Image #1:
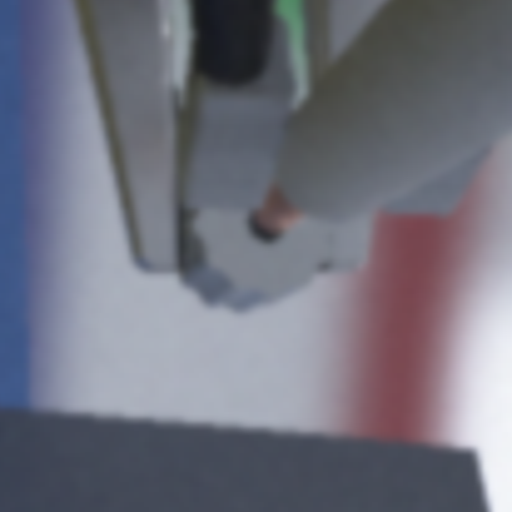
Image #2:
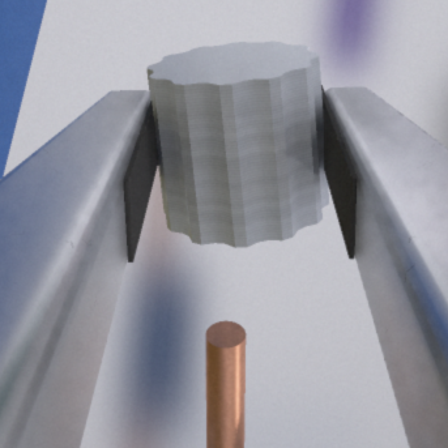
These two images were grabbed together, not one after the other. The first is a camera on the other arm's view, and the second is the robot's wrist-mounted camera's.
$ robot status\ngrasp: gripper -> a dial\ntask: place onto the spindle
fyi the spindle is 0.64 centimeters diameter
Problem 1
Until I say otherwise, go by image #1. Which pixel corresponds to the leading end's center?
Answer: (266, 222)
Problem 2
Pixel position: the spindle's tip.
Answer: (275, 209)
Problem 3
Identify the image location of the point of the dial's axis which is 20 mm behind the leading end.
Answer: (236, 245)
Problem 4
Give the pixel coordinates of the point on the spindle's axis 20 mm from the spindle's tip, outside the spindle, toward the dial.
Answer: (252, 228)
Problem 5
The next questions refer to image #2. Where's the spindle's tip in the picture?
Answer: (225, 334)
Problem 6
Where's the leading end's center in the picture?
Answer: (246, 205)
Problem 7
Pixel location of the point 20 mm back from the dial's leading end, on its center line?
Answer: (233, 74)
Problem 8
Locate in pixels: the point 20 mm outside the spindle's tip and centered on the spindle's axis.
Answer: (226, 220)
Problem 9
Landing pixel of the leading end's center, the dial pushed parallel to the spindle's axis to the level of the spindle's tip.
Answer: (244, 340)
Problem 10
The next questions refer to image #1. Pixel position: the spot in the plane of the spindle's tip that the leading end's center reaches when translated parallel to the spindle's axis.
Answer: (295, 199)
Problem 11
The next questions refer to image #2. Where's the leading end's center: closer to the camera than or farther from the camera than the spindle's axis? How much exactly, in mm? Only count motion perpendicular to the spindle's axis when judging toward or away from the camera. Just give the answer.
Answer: closer, 1.5 mm
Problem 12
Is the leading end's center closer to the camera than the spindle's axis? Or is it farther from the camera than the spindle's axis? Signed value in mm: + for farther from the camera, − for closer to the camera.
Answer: -1.5
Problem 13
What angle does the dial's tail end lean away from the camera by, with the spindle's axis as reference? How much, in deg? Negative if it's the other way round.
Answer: 3.5
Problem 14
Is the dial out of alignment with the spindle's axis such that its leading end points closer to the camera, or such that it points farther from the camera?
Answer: closer
